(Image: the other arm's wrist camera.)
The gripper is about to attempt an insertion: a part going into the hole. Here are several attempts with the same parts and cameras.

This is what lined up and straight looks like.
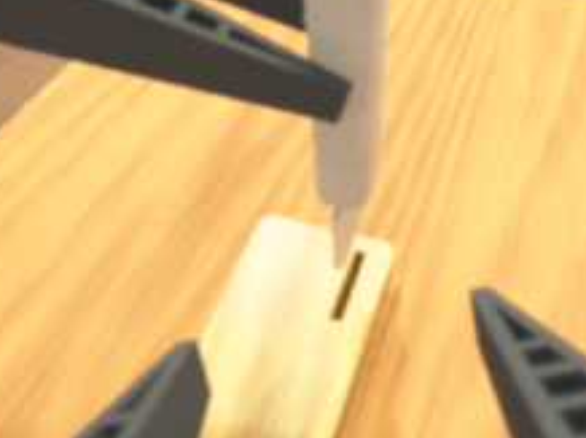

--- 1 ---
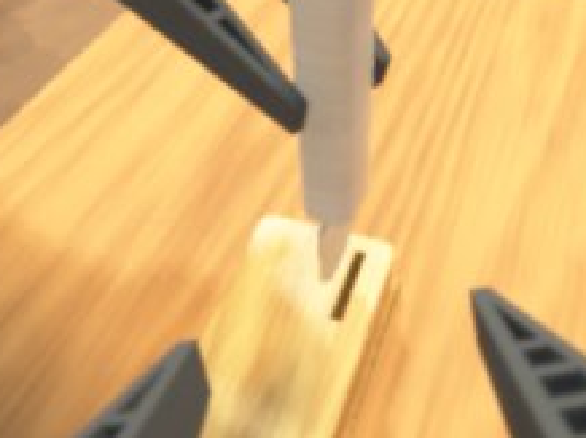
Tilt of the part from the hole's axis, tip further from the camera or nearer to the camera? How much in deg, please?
0°

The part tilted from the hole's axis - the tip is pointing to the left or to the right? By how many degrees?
0°

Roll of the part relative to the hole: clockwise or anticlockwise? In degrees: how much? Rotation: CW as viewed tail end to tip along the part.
3° clockwise

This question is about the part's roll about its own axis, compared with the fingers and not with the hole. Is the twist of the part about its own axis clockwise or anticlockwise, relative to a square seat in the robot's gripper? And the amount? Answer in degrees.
29° anticlockwise

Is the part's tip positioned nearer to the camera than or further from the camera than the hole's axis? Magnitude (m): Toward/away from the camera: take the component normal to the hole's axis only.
0.0002 m further

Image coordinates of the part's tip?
[337, 265]

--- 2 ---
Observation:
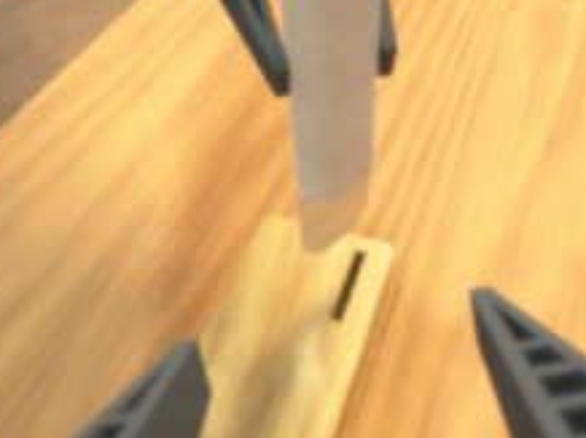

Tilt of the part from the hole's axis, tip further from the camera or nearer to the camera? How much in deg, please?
2° further

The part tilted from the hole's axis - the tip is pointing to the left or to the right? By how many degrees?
0°

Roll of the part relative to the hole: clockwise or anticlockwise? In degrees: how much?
29° clockwise

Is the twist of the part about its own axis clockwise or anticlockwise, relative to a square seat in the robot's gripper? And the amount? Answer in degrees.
27° anticlockwise

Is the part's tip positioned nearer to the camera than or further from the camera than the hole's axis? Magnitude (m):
0.0065 m further

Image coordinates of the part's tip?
[336, 241]

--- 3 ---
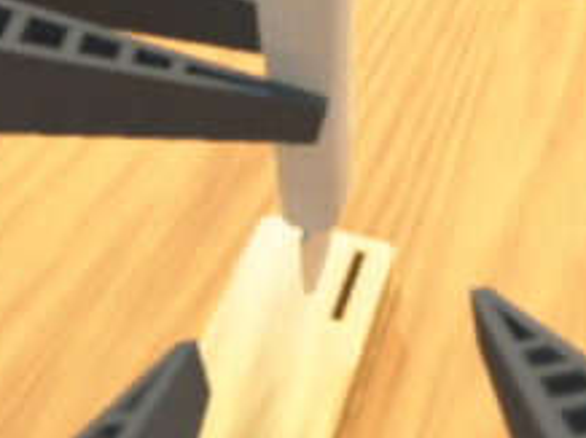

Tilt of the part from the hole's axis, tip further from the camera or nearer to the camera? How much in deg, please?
0°

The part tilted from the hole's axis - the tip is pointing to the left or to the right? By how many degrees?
0°

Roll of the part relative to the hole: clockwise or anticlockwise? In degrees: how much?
2° anticlockwise

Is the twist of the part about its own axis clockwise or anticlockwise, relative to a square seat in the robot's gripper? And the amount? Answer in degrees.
13° clockwise

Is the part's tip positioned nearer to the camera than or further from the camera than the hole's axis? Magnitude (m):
0.0128 m nearer

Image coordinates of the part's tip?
[320, 273]

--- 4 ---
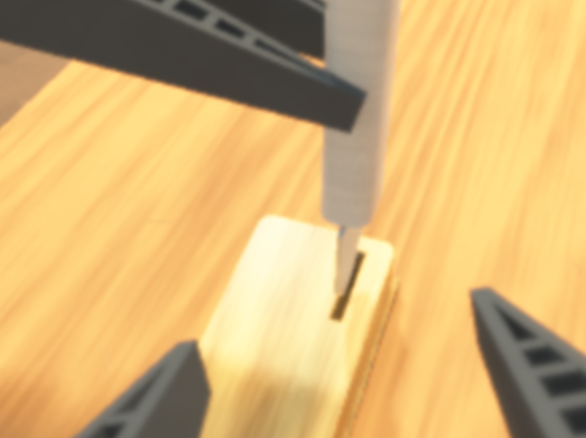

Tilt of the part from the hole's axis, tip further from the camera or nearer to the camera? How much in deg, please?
9° nearer

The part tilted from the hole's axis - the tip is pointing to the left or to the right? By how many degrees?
3° left

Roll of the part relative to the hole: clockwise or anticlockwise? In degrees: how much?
2° anticlockwise

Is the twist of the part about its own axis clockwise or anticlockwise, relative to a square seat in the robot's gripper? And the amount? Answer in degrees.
0°

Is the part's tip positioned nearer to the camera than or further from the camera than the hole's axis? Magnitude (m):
0.0043 m nearer

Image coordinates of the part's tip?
[346, 282]

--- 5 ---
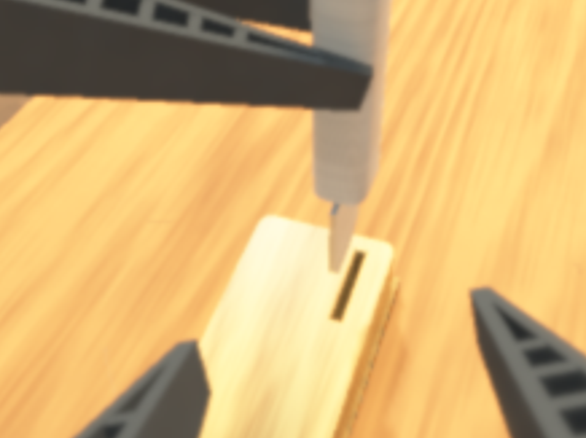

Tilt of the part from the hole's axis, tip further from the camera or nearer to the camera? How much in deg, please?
5° nearer

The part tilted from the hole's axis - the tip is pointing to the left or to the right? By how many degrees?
2° left

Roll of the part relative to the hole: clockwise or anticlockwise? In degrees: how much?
1° anticlockwise

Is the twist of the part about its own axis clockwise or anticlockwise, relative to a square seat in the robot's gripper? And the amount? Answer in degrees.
17° clockwise

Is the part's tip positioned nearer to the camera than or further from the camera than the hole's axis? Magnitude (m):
0.0044 m nearer

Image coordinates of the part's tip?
[343, 259]

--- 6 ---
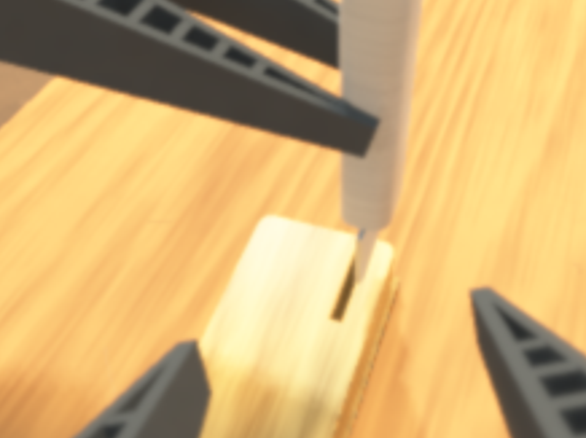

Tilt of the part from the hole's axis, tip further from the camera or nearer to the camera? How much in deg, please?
3° further

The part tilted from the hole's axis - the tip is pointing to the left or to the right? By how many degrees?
1° left

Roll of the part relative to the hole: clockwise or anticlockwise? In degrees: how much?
0°

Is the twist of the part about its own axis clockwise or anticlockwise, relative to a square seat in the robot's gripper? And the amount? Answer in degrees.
3° anticlockwise

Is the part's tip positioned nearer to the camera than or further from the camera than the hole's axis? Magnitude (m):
0.0036 m further

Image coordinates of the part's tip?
[368, 263]

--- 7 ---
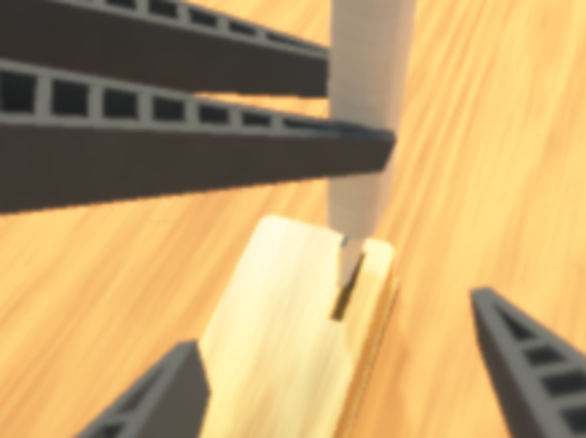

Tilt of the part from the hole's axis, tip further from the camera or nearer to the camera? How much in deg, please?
4° further

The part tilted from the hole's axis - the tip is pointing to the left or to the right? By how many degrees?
2° left

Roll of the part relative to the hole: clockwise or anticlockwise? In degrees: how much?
5° clockwise

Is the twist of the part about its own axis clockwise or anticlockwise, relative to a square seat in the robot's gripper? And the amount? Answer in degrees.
32° clockwise

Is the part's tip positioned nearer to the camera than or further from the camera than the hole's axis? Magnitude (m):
0.0042 m further

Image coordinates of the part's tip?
[353, 268]
